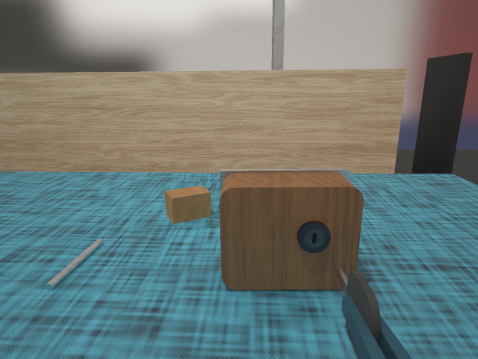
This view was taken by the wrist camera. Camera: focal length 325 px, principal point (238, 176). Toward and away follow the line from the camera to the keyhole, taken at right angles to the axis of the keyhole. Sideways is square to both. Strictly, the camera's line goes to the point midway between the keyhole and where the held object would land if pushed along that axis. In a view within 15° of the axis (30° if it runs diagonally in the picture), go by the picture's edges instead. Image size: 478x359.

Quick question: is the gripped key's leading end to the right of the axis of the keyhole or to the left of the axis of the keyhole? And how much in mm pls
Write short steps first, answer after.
Tip at (335, 267), keyhole at (314, 238)
Gap along the axis ≈ 33.2 mm
Pushed straight in, it lands at (319, 236)
Its miss has a component of 5.4 px to the right
Scale that way ≈ 1.72 px/mm
Offset = 5.4 / 1.72 = 3.1 mm
Final answer: 3.1 mm right
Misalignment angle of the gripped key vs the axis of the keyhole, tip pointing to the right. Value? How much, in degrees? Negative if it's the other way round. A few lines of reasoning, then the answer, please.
Tip at (335, 267)
20 mm back along its center line: (347, 290)
If it were straight, that would be at (348, 292)
The difference has a component of 0.3 px to the left
At about 2.37 px/mm, that's 0.3 / 2.37 = 0.1 mm
Its back end leans asin(0.1 / 20) = 0° that way
Final answer: 0
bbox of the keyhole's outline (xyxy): [312, 233, 316, 243]
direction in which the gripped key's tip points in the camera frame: [0.04, -0.22, 0.97]
